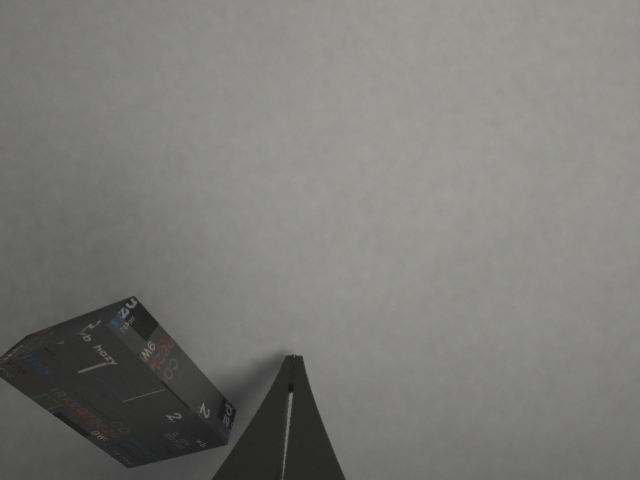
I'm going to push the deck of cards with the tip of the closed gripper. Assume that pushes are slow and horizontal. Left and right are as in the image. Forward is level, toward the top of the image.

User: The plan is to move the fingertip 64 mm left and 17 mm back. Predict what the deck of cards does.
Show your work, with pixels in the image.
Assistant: The push goes from (294, 359) to (166, 383).
In the image, it goes mostly left.
The center of mass is at (130, 392).
The push's line passes through the center of mass.
Pushing left, through the center of mass, slides it with almost no turn.
Answer: It slides along with almost no turn.

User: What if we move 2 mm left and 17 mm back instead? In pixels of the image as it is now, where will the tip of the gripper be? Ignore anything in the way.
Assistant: (292, 383)
